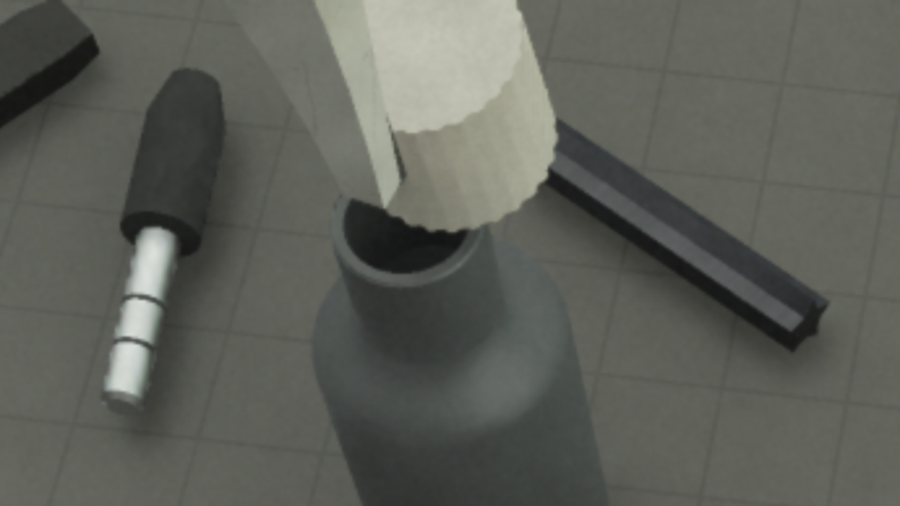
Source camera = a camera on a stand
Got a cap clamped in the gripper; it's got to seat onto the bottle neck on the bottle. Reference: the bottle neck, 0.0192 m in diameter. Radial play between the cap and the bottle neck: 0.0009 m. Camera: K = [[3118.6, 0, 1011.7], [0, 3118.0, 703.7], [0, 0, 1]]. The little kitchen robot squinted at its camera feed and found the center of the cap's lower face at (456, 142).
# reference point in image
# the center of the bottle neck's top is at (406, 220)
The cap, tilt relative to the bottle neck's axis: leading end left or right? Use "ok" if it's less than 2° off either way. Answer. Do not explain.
Right
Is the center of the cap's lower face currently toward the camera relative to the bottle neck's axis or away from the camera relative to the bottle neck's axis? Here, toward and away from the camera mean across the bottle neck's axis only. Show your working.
Leading end at (456, 142), bottle neck at (406, 220)
Gap along the axis ≈ 7.1 mm
Pushed straight on, it lands at (465, 177)
Its miss has a component of 28.5 px away from the camera
Scale that way ≈ 6.64 px/mm
Offset = 28.5 / 6.64 = 4.3 mm
=> Away
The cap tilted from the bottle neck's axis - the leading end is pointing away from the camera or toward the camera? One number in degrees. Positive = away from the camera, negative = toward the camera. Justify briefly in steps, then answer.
If it were straight, the cap would be seen about 37° from end-on
It's seen about 33° from end-on
Its top leans 37 - 33 = 4° toward the camera, so its leading end points away from the camera
=> 4
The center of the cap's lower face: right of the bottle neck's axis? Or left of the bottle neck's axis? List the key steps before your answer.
Leading end at (456, 142), bottle neck at (406, 220)
Gap along the axis ≈ 7.1 mm
Pushed straight on, it lands at (465, 177)
Its miss has a component of 67.9 px right
Scale that way ≈ 8.16 px/mm
Offset = 67.9 / 8.16 = 8.3 mm
=> Right
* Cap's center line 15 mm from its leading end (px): (430, 76)
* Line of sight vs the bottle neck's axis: 36°
